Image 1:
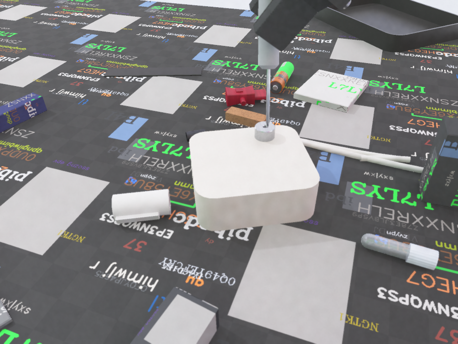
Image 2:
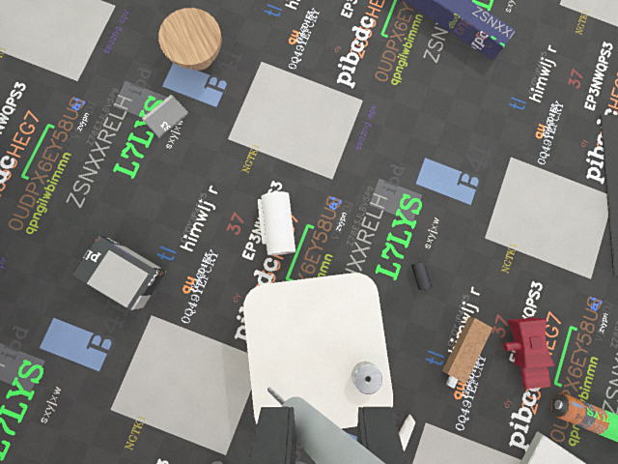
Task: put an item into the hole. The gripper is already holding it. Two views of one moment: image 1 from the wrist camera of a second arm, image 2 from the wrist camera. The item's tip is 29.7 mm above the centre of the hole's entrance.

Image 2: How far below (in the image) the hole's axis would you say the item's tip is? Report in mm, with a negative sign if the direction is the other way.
-4

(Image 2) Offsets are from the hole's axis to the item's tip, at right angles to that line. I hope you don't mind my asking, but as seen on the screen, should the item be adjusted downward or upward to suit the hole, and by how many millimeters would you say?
Downward, 4 mm

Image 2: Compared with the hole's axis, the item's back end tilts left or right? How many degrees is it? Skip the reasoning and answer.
Right, 20°

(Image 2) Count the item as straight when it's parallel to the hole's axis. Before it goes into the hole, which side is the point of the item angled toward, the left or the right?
It's angled toward the left.
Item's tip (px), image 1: (267, 127)
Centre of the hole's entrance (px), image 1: (265, 126)
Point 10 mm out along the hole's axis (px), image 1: (265, 114)
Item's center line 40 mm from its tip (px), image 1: (268, 52)
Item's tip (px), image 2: (267, 387)
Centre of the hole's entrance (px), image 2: (368, 379)
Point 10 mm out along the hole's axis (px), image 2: (372, 384)
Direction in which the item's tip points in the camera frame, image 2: [-0.37, 0.12, 0.92]
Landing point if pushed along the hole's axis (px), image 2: (271, 371)
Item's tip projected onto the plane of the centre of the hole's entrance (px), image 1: (265, 169)
